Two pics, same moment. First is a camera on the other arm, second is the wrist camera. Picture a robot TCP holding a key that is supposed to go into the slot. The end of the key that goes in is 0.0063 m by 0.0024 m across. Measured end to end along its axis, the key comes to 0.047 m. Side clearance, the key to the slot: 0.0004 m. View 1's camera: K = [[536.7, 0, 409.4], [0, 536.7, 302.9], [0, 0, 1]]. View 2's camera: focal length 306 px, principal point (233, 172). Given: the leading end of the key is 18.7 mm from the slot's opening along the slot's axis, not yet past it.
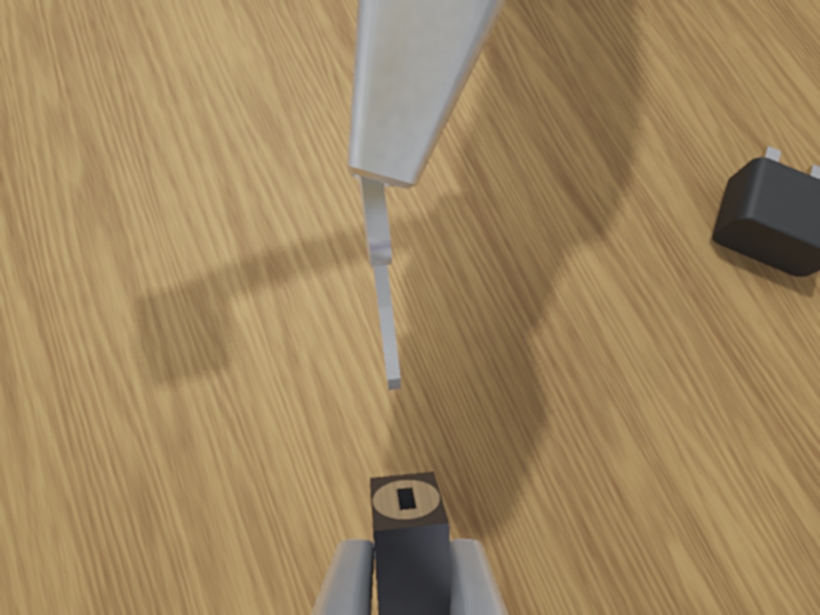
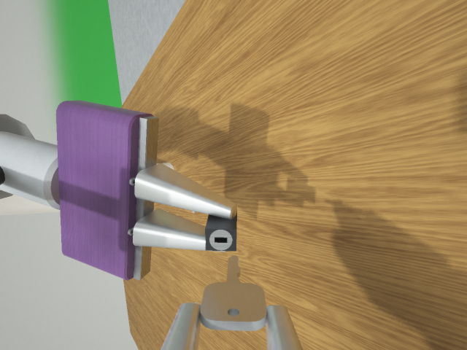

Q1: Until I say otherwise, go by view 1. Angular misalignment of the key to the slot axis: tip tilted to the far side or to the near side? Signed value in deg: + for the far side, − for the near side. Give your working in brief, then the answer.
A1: If it were straight, the key would be seen about 68° from end-on
It's seen about 68° from end-on
Its rear end leans 68 - 68 = 0°
Answer: 0
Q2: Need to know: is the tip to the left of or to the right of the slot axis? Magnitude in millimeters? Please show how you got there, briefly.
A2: Tip at (394, 387), slot at (406, 498)
Gap along the axis ≈ 18.7 mm
Pushed straight in, it lands at (398, 476)
Its miss has a component of 6.6 px left
Scale that way ≈ 5.24 px/mm
Offset = 6.6 / 5.24 = 1.3 mm
Answer: left, 1.3 mm
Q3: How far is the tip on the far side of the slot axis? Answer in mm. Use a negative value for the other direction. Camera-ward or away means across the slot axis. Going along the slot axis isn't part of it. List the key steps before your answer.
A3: View 1: tip at (394, 387), slot at (406, 498)
View 2: tip at (235, 257), slot at (220, 240)
Let g be the gap along the axis, d the offset away from view 1's camera, and s the offset to the right in view 1
s ≈ -1.3 mm
In view 1 it looks 19.9 mm out along the axis: 0.84 g + 0.54 d = 19.9
In view 2 it looks 7.7 mm across the axis (right is positive): 1.0 d + 0.03 s = 7.7
Solving: g = 18.7 mm, d = 7.7 mm
Answer: 7.7
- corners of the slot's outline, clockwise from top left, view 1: (396, 488), (412, 487), (417, 509), (399, 510)
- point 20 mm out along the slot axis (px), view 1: (401, 397)
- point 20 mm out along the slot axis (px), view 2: (218, 260)
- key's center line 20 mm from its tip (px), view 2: (234, 280)
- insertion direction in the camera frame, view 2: [0.02, -0.26, 0.97]
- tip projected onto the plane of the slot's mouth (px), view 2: (235, 239)
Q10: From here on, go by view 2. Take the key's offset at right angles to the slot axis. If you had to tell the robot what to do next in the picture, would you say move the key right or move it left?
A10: I'd say move it left.
